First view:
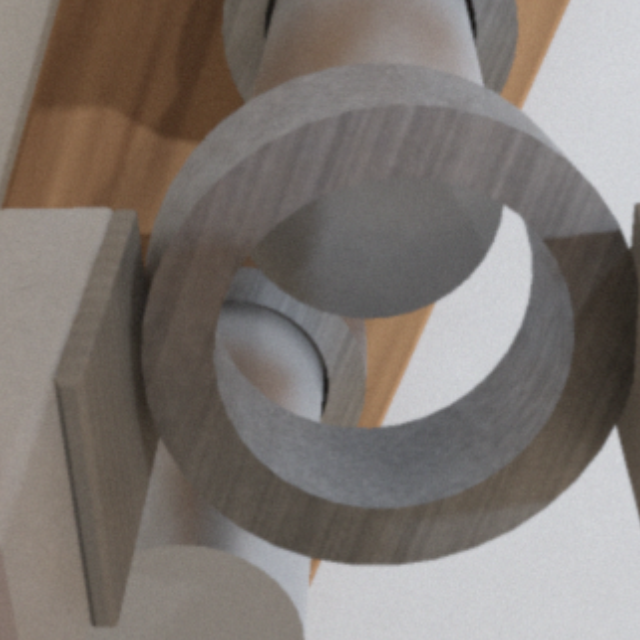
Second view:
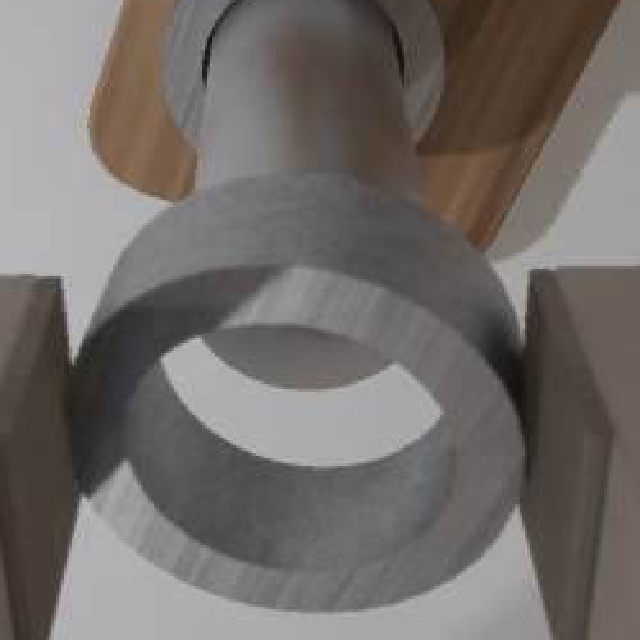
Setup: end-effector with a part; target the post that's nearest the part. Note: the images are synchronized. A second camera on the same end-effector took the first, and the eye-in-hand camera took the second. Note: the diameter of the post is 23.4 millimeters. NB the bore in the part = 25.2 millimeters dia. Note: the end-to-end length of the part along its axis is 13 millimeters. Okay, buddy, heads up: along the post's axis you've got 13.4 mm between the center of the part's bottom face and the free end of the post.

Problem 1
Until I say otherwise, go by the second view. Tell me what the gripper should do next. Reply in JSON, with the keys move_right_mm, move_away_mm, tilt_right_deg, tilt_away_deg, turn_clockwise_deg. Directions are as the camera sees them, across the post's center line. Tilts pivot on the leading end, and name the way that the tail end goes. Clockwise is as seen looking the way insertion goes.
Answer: {"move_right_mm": 0.4, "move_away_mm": 1.7, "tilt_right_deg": 8, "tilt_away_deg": -4, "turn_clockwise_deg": 0}
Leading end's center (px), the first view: (372, 283)
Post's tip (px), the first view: (367, 198)
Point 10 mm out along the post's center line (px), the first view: (366, 246)
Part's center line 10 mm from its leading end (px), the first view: (391, 335)
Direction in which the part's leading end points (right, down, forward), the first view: [-0.12, -0.36, 0.93]
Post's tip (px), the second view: (310, 287)
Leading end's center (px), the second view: (307, 354)
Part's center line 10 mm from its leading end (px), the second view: (291, 435)
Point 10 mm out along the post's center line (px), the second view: (312, 348)
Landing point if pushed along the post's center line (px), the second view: (305, 272)
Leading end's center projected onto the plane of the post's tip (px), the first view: (373, 215)
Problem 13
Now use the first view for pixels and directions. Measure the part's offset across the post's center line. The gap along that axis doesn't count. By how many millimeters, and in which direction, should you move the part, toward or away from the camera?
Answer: 2 mm toward the camera
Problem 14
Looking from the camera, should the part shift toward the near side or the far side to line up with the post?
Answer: Near side
